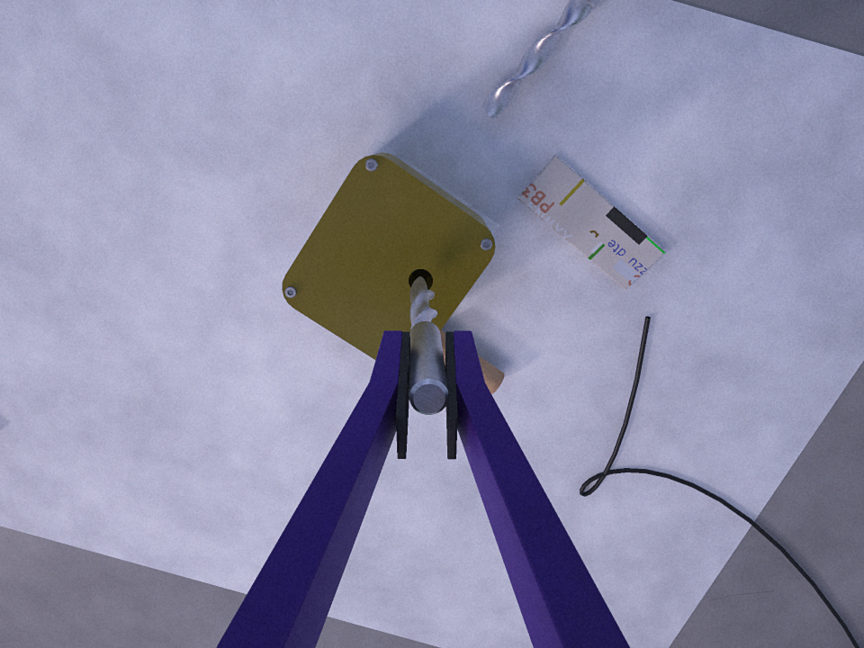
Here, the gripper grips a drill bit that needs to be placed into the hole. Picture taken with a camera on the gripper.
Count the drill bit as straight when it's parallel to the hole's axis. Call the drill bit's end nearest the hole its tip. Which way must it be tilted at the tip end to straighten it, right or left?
right

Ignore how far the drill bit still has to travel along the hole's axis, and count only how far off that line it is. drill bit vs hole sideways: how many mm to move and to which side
0.6 mm, left

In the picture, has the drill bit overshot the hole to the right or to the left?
It has overshot to the right.

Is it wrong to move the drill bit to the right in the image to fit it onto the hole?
Yes
